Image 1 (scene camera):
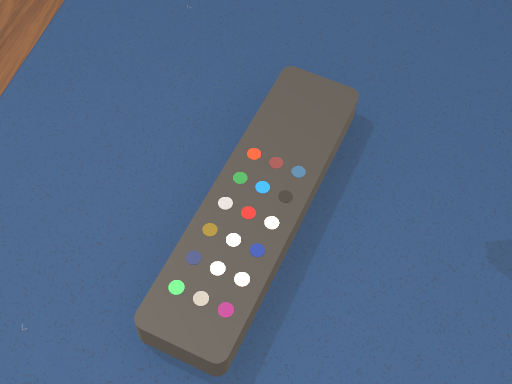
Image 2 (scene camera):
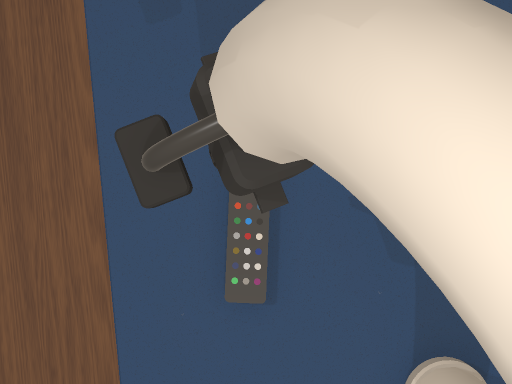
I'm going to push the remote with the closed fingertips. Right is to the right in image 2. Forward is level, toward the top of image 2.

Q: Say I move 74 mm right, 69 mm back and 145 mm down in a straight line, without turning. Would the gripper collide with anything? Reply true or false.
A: false
